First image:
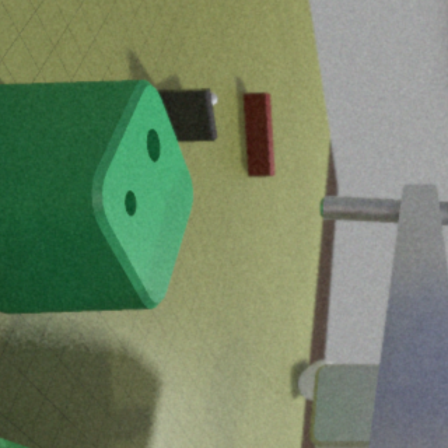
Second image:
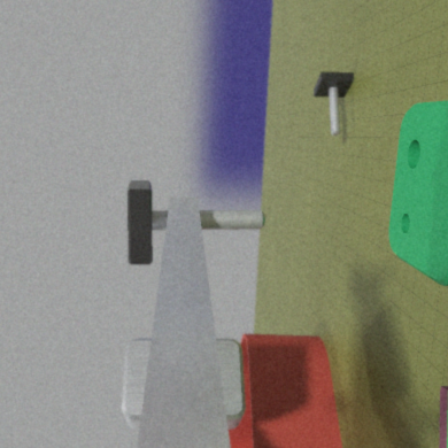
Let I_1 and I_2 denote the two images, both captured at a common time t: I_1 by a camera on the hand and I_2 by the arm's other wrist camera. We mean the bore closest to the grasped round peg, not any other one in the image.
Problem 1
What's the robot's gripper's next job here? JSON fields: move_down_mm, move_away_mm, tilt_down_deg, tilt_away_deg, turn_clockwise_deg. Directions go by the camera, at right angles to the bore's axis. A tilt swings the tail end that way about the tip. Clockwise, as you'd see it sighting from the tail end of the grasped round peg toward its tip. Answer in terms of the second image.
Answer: {"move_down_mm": -0.2, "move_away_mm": 2.8, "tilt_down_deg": -2, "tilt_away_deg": 5, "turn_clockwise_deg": 0}
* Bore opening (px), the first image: (130, 203)
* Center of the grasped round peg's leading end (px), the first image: (320, 207)
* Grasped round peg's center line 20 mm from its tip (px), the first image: (436, 213)
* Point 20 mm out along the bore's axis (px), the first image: (250, 199)
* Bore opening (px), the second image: (405, 223)
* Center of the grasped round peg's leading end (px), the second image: (263, 219)
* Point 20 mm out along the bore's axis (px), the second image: (313, 220)
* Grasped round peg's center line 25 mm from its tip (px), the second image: (146, 220)
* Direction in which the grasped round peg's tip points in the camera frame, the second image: [1.00, -0.01, 0.08]
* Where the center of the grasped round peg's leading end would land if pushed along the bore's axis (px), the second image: (410, 224)
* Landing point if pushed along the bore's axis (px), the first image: (136, 213)
